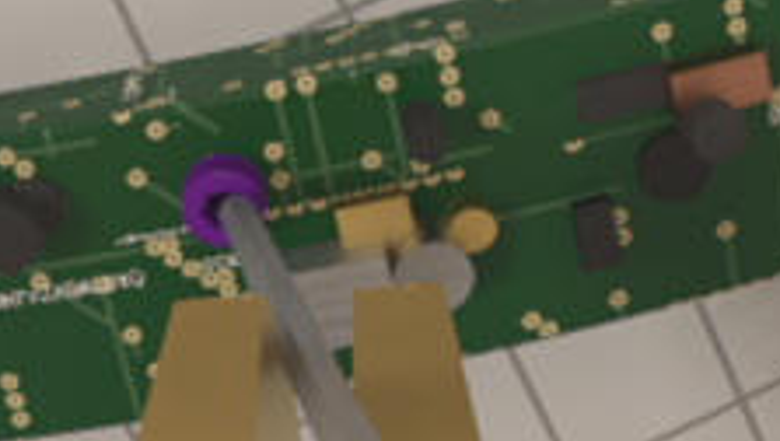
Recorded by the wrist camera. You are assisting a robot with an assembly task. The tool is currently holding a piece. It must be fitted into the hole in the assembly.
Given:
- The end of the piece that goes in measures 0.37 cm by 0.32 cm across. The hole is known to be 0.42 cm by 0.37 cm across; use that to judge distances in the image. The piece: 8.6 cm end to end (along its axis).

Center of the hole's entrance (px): [223, 210]
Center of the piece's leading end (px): [237, 212]
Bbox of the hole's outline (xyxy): [202, 191, 244, 229]
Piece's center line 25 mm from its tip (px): [267, 275]
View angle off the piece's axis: 13 degrees
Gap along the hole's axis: 1.2 mm
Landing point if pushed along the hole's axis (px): [237, 208]
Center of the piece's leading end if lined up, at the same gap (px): [223, 215]
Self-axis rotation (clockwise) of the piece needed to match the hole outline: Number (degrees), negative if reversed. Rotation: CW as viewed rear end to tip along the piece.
-14
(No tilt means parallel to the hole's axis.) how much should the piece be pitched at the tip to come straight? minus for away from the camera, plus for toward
+9°
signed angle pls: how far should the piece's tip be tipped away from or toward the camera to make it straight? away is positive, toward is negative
-9°
